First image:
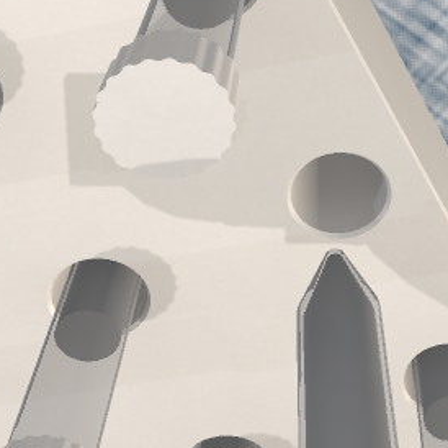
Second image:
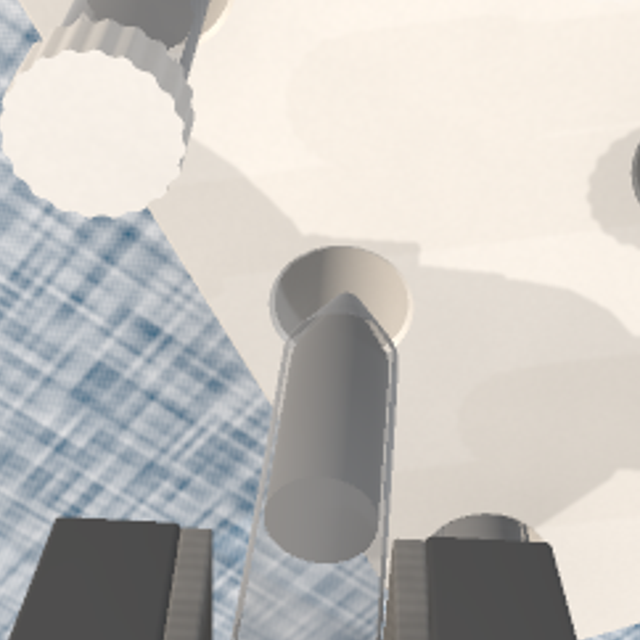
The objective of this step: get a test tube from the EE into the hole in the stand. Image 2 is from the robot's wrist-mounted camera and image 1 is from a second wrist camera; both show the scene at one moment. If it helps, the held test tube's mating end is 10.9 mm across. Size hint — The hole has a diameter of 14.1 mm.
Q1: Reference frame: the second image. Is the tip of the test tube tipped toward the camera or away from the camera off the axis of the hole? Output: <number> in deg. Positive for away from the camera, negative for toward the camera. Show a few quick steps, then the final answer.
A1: Tip at (347, 304)
30 mm back along its center line: (322, 506)
If it were straight, that would be at (337, 508)
The difference has a component of 1.2 px toward the camera
At about 9.28 px/mm, that's 1.2 / 9.28 = 0.1 mm
Its back end leans asin(0.1 / 30) = 0° that way
Final answer: 0
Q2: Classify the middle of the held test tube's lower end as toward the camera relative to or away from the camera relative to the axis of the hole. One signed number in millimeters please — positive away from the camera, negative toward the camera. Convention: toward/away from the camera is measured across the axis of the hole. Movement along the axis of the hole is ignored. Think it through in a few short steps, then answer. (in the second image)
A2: The second image: tip at (347, 304), hole at (341, 307)
The first image: tip at (334, 256), hole at (339, 196)
Let g be the gap along the axis, d the offset away from the second image's camera, and s the offset to the right in the second image
s ≈ 0.6 mm
In the second image it looks -0.4 mm out along the axis: 0.55 g + 0.83 d = -0.4
In the first image it looks 7.7 mm out along the axis: 0.64 g - 0.77 d - 0.04 s = 7.7
Solving: g = 6.4 mm, d = -4.7 mm
Final answer: -4.7
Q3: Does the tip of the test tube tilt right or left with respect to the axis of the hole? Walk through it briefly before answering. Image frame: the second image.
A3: Tip at (347, 304)
30 mm back along its center line: (322, 506)
If it were straight, that would be at (337, 508)
The difference has a component of 15.0 px left
At about 12.33 px/mm, that's 15.0 / 12.33 = 1.2 mm
Its back end leans asin(1.2 / 30) = 2° that way, so its tip points right
Final answer: right
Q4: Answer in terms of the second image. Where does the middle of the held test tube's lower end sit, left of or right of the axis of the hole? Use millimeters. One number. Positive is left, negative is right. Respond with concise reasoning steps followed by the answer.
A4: Tip at (347, 304), hole at (341, 307)
Gap along the axis ≈ 6.4 mm
Pushed straight in, it lands at (348, 269)
Its miss has a component of 5.8 px right
Scale that way ≈ 9.65 px/mm
Offset = 5.8 / 9.65 = 0.6 mm
Final answer: -0.6
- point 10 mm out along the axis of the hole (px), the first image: (340, 247)
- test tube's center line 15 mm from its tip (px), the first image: (341, 348)
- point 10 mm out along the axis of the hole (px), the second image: (338, 363)
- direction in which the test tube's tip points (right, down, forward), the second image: [0.09, -0.55, 0.83]
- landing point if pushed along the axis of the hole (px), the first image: (334, 223)
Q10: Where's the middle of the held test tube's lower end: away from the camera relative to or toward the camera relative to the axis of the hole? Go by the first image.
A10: away
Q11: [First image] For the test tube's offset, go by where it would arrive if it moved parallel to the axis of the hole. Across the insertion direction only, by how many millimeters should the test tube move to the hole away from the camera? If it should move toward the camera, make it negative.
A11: -4.7 mm
